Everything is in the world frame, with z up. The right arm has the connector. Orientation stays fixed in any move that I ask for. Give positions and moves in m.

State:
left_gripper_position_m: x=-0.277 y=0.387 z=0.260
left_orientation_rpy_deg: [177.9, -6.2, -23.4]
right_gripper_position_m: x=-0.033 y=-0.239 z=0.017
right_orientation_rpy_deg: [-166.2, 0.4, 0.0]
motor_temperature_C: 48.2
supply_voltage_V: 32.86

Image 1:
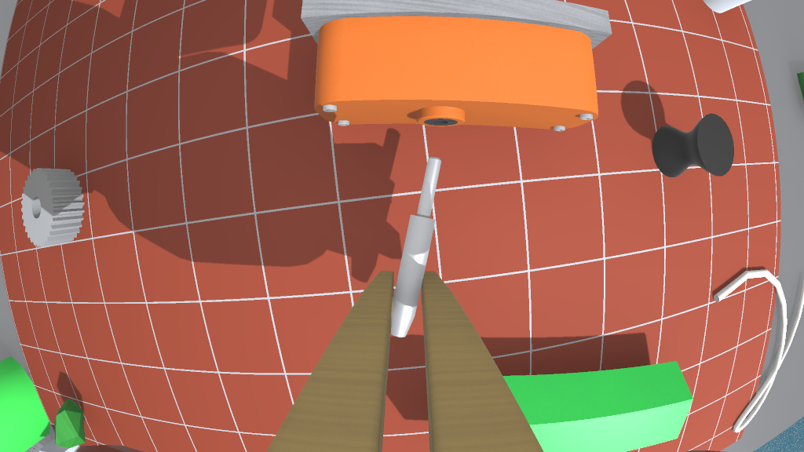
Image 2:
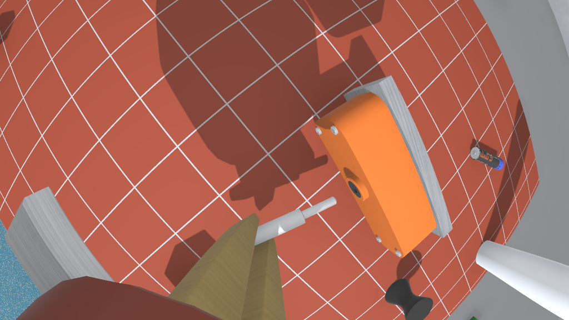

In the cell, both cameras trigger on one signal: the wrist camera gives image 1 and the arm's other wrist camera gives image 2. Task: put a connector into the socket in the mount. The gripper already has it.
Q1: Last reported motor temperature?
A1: 48.2 C

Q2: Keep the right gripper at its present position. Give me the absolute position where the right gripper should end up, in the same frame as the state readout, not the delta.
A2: x=-0.033 y=-0.239 z=0.017
